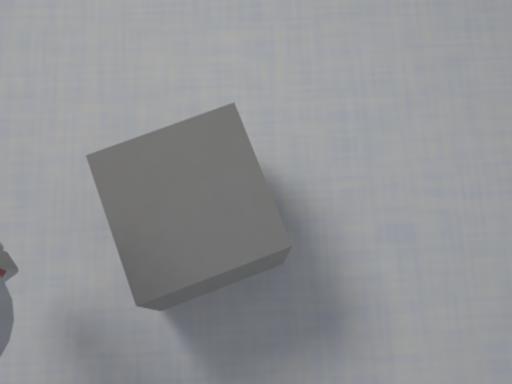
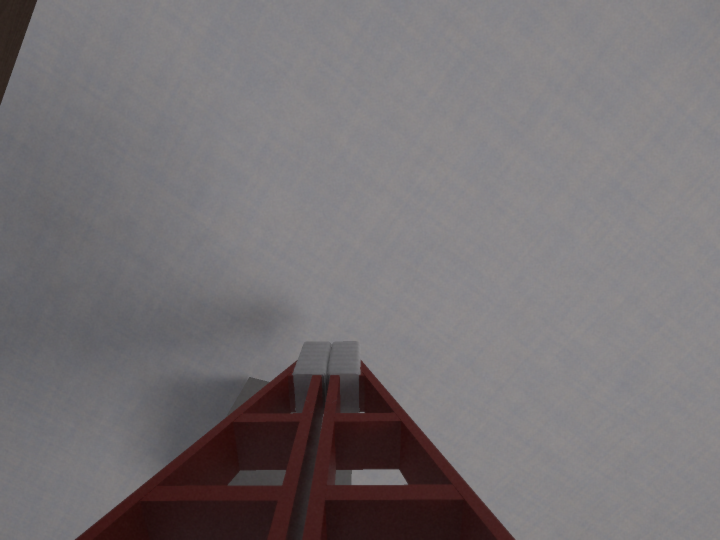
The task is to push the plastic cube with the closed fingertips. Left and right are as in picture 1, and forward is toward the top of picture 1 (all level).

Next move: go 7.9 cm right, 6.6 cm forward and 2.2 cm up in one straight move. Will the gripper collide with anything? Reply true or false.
true
